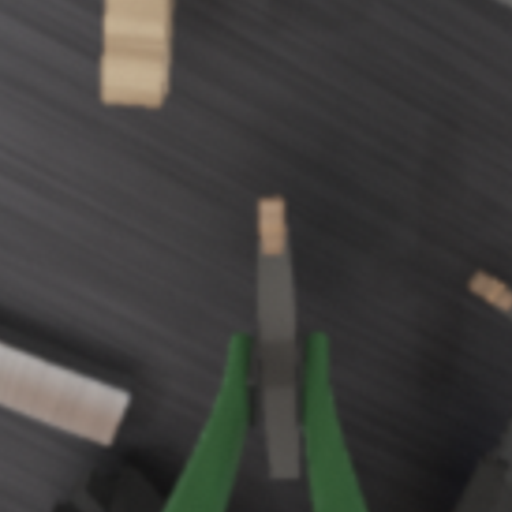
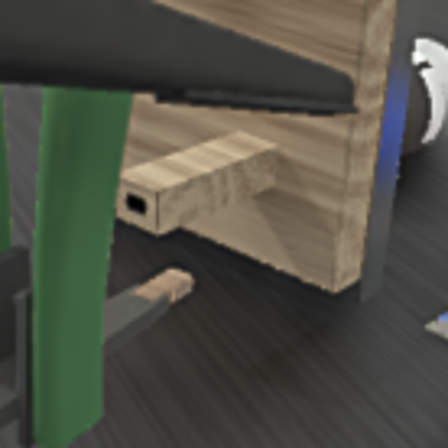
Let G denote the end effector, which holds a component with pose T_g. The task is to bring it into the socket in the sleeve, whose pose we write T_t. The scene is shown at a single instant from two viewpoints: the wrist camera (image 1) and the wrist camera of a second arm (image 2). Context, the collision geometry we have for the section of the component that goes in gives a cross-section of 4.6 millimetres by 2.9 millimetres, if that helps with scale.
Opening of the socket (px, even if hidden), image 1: (135, 98)
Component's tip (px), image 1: (271, 199)
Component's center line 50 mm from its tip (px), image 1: (282, 425)
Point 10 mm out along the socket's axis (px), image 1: (132, 149)
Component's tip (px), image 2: (180, 279)
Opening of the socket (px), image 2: (136, 204)
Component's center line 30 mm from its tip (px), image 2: (51, 362)
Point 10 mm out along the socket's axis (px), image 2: (96, 219)
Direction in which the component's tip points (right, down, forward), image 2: [0.52, -0.29, 0.80]
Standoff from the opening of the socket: 17 mm
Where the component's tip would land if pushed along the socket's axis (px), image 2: (248, 247)
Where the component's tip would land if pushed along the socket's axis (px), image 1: (279, 112)
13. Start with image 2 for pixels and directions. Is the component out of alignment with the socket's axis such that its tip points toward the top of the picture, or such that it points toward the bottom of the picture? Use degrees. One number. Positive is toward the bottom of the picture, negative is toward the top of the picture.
-4
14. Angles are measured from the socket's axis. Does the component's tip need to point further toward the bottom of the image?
Yes
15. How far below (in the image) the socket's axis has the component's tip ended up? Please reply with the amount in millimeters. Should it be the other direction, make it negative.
15
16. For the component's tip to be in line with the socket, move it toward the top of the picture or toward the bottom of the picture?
Up
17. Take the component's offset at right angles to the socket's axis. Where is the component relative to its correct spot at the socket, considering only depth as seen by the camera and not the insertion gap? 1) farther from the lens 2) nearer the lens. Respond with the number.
2
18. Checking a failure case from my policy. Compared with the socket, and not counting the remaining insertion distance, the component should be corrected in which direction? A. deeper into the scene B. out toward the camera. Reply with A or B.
A
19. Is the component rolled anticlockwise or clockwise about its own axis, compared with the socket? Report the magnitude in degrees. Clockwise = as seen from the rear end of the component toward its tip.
Hard to tell from this view: probably between 39° clockwise and 7° anticlockwise. A closer look or another angle would help.
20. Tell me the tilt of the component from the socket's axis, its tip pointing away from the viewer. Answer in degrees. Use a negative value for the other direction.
6
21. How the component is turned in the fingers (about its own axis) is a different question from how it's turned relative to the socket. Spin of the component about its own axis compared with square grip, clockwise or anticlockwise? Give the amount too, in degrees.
Can't tell exactly from this view: probably between 18° clockwise and 28° anticlockwise. A closer look or another angle would help.
